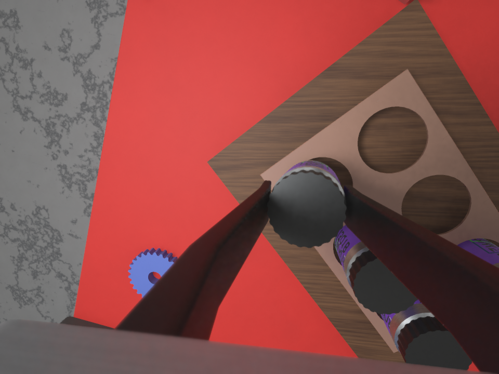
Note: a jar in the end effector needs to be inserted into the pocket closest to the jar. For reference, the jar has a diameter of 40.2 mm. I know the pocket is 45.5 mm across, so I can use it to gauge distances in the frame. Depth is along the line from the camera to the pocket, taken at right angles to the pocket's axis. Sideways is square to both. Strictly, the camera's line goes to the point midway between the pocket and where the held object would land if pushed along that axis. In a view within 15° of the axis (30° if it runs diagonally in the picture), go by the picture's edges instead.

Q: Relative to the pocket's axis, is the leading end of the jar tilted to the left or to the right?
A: right

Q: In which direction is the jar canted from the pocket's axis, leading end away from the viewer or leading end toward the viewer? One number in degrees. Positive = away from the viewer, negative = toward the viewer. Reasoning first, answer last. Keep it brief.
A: Leading end at (310, 187)
50 mm back along its center line: (307, 202)
If it were straight, that would be at (317, 210)
The difference has a component of 10.2 px toward the viewer
At about 1.74 px/mm, that's 10.2 / 1.74 = 5.9 mm
Its back end leans asin(5.9 / 50) = 7° that way, so its leading end points away from the viewer
Answer: 7

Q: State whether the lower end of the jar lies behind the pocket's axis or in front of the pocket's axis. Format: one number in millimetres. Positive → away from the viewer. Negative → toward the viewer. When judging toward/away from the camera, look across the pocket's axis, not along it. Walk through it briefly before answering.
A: Leading end at (310, 187), pocket at (321, 187)
Gap along the axis ≈ 4.5 mm
Pushed straight in, it lands at (309, 186)
Its miss has a component of 5.3 px toward the viewer
Scale that way ≈ 1.31 px/mm
Offset = 5.3 / 1.31 = 4.0 mm
Answer: -4.0
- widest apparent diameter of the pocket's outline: 63 px
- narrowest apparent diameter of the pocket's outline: 59 px
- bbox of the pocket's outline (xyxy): [290, 157, 353, 216]
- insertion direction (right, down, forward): [0.13, -0.24, 0.96]
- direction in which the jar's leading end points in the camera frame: [0.25, -0.16, 0.95]
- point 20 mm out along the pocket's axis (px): (324, 195)
